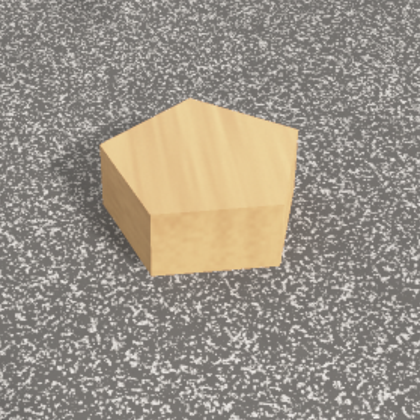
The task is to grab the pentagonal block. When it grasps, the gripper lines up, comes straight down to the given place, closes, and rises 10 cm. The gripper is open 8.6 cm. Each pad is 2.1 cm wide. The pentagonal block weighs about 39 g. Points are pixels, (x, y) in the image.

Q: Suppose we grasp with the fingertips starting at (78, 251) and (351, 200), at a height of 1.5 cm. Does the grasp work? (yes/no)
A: yes
